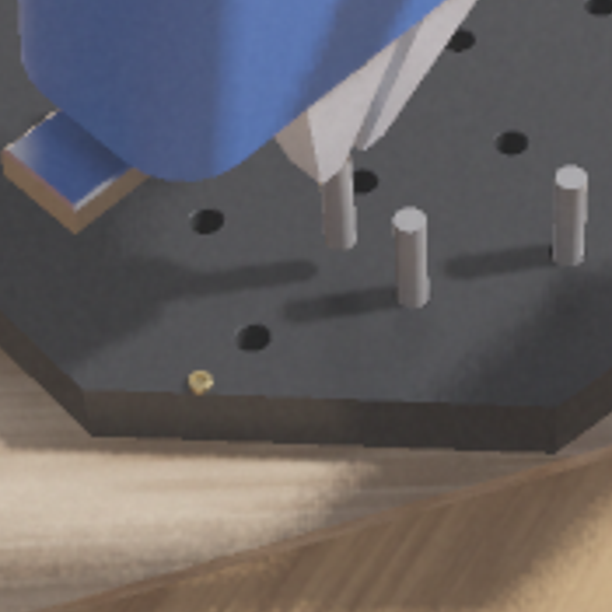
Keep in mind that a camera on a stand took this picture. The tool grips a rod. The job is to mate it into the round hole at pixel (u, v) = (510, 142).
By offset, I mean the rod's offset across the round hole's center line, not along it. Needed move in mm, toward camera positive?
-28 mm
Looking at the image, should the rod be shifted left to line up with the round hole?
No
